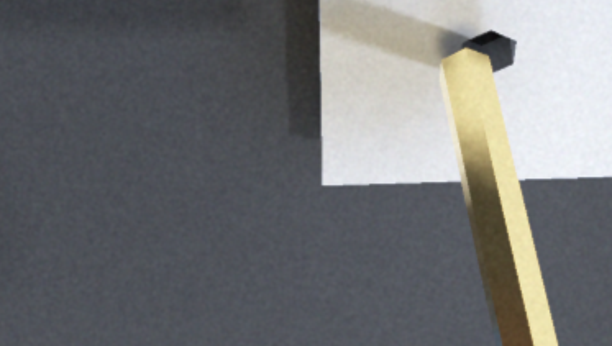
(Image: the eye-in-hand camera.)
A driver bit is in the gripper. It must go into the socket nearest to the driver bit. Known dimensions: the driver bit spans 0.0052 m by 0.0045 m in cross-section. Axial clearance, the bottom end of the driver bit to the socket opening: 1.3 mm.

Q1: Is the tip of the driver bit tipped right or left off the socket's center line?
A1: left

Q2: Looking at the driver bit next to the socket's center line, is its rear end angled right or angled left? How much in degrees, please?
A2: 4° right

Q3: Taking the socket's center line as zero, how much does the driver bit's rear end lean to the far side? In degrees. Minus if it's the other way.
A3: 2

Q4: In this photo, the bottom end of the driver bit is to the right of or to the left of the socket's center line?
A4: left

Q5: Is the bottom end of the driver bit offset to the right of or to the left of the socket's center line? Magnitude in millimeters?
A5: 2.5 mm left
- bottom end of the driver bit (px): (463, 65)
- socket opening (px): (488, 53)
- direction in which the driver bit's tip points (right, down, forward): [-0.10, -0.84, 0.54]
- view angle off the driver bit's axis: 46°
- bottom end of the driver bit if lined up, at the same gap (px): (489, 63)
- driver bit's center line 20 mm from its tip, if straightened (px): (483, 227)
